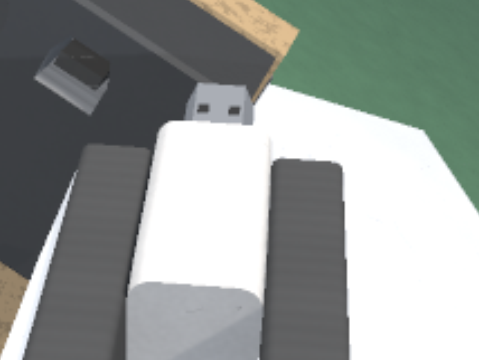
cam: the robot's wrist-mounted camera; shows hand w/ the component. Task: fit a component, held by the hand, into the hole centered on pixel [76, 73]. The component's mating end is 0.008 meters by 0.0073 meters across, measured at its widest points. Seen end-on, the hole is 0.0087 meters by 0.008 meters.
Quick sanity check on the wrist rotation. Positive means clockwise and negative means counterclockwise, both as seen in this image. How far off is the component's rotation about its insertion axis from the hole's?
-26.7°

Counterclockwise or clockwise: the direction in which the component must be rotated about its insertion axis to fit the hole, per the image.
clockwise

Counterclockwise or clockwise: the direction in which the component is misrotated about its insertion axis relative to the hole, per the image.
counterclockwise

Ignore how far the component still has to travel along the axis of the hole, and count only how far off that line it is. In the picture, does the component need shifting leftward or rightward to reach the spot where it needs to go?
It needs shifting leftward.

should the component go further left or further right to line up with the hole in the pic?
further left

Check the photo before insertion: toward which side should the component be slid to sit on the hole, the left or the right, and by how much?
The left, 20.3 mm

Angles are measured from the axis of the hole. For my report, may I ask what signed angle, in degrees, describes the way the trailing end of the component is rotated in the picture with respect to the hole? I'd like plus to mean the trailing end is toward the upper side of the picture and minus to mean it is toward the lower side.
-10.3°

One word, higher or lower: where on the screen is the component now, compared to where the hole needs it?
lower

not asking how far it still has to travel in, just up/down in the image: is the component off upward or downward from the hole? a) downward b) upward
a

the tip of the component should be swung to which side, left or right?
right

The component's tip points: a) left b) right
a
